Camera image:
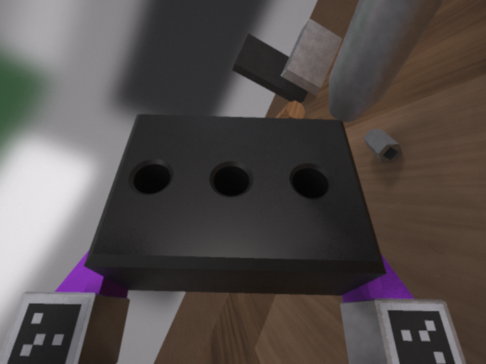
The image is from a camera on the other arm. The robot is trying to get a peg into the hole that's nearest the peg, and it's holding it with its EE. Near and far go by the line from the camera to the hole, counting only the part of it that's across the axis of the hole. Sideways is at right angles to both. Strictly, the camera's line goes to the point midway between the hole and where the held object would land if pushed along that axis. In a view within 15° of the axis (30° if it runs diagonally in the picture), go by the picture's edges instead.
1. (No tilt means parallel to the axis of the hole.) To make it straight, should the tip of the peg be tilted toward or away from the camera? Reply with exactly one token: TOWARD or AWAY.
AWAY
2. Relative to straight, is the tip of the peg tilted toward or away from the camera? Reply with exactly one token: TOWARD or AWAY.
TOWARD
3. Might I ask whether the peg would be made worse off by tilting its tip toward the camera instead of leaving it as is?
Yes
